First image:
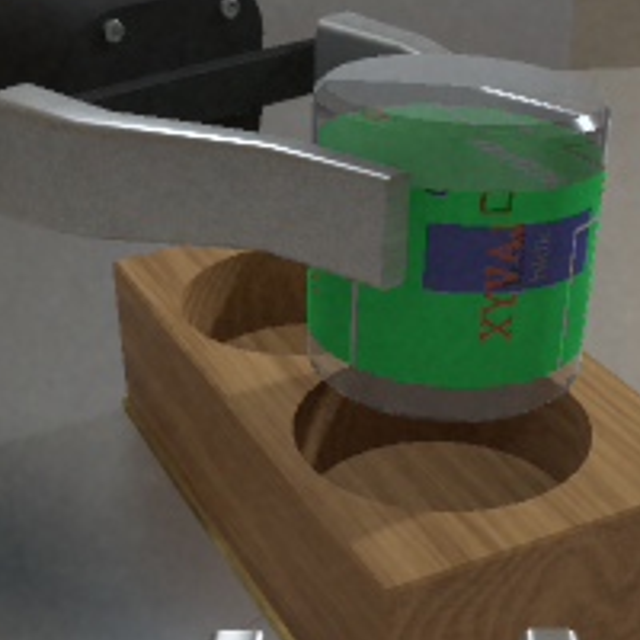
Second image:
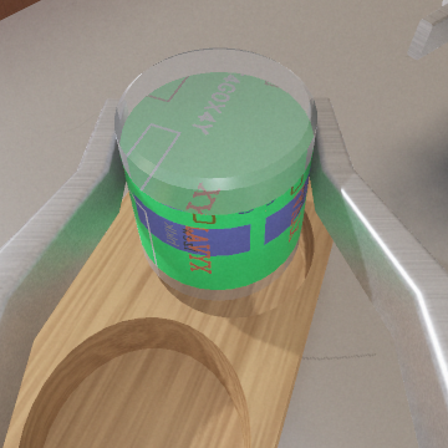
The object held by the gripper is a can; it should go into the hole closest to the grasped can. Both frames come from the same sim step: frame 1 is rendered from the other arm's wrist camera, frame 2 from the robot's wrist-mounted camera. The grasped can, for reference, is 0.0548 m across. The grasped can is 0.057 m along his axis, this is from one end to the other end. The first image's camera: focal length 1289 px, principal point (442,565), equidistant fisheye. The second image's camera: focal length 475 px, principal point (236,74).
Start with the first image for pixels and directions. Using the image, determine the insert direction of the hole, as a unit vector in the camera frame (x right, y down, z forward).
[-0.03, 0.78, 0.62]

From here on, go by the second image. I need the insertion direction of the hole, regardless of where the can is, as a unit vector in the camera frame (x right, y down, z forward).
[-0.06, 0.77, 0.63]

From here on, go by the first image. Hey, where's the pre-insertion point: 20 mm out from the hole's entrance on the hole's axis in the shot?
(446,336)

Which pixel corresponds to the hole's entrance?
(442,423)

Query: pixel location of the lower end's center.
(442,360)

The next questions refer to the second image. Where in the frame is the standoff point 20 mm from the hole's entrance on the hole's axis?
(234,200)

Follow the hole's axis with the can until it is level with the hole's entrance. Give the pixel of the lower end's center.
(219,242)

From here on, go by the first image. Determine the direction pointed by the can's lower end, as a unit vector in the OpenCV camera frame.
[-0.07, 0.81, 0.58]

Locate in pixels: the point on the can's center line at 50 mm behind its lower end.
(460,121)

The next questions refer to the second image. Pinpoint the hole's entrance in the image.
(231,233)

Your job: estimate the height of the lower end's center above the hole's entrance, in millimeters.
11.4 mm

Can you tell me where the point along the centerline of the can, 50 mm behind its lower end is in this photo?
(216,121)

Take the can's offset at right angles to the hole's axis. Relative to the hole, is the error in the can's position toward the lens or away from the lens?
Toward the lens

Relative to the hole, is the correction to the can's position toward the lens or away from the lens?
Away from the lens

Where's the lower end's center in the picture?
(220,224)

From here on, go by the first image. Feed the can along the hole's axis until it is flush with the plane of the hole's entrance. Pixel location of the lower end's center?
(440,408)

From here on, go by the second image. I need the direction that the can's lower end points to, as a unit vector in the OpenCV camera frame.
[0.00, 0.77, 0.63]

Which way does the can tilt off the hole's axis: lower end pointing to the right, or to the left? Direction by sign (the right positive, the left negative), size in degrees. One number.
3

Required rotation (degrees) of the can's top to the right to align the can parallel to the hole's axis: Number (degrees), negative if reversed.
3

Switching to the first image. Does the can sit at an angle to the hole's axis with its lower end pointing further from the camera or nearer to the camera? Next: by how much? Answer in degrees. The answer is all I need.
Nearer, 3°

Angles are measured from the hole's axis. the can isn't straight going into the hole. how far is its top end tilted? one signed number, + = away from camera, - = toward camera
+3°
